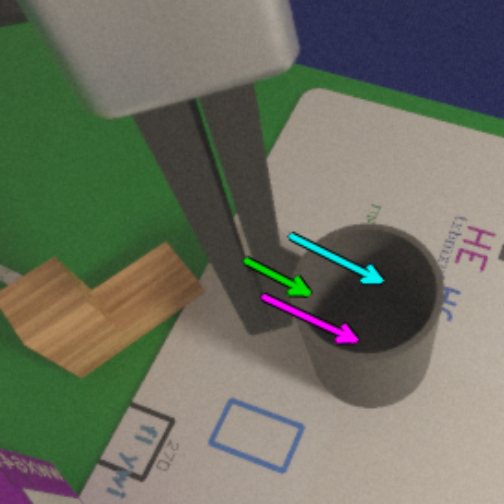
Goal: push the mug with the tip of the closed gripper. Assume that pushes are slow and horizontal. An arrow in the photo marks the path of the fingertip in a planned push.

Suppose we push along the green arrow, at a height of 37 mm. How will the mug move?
It slides along with almost no turn.
